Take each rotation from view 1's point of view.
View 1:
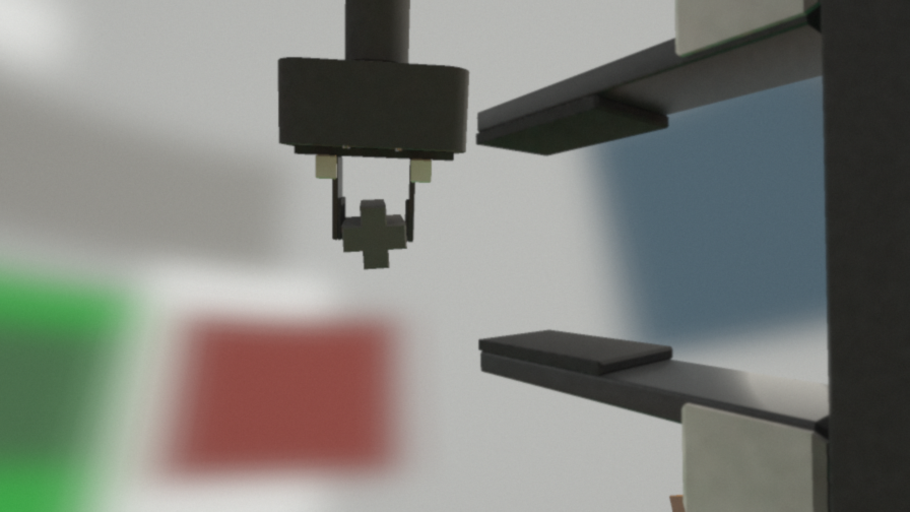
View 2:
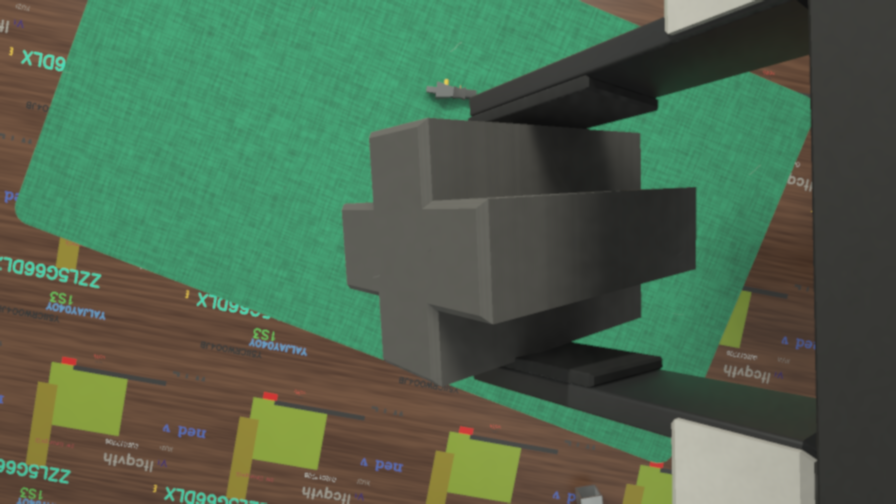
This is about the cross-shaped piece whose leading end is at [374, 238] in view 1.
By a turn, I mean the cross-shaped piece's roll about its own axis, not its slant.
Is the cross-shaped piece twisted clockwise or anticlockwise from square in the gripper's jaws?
anticlockwise

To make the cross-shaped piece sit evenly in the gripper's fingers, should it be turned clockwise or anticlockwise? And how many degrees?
clockwise, 4°
